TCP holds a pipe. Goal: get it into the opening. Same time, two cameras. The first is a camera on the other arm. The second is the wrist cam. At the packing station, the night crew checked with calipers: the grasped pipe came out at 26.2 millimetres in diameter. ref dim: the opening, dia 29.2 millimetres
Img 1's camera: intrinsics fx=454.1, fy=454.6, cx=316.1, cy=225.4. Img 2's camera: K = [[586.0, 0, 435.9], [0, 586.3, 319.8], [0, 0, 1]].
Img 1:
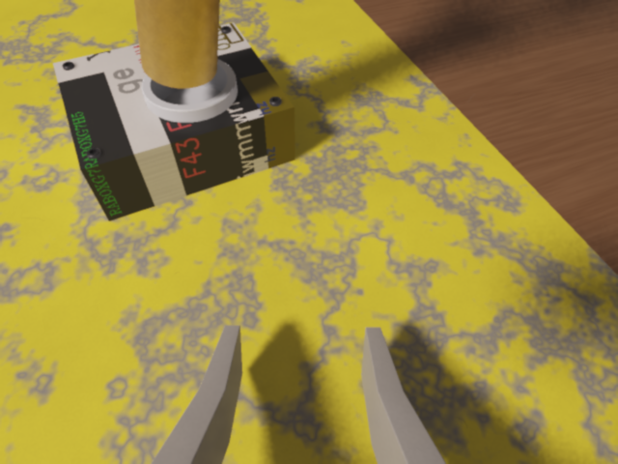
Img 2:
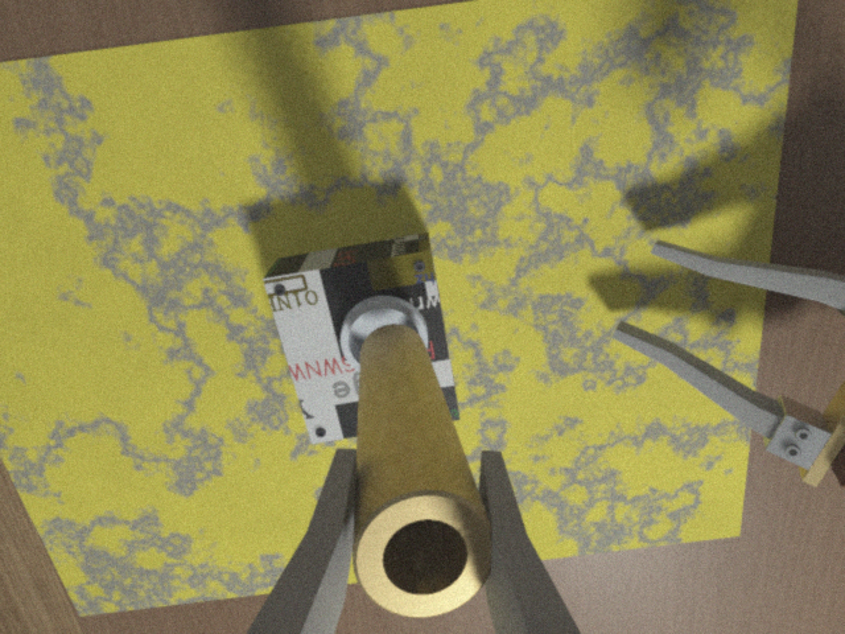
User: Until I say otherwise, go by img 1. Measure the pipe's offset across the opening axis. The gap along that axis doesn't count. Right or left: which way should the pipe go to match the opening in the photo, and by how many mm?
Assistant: Right, 2 mm
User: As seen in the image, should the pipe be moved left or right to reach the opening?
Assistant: Right
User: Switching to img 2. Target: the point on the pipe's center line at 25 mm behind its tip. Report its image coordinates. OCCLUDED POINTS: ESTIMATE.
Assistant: [396, 376]
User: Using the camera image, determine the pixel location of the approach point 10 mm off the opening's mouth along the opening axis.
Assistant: [383, 352]
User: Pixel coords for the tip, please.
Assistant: [393, 356]
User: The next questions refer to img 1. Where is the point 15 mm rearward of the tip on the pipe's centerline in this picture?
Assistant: [178, 26]
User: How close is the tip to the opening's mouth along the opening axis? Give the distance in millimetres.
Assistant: 10 mm
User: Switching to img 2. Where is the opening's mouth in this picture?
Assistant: [384, 341]
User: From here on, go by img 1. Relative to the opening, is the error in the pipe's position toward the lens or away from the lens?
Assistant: Toward the lens
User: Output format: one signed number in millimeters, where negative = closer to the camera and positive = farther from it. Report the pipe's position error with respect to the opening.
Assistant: -4
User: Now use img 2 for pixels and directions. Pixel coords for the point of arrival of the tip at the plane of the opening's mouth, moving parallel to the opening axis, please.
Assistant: [394, 345]
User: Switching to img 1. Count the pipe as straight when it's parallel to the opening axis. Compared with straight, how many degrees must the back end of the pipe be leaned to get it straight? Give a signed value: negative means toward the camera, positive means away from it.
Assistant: +4°
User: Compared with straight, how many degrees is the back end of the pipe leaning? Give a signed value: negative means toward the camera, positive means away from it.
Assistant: -4°
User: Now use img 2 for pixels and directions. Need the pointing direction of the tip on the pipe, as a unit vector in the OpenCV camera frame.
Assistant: [-0.11, -0.22, 0.97]
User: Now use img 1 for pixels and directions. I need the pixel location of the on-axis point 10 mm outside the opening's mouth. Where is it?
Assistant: [183, 57]
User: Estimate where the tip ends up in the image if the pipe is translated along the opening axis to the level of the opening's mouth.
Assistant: [185, 87]
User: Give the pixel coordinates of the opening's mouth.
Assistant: [189, 80]
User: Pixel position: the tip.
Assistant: [180, 64]
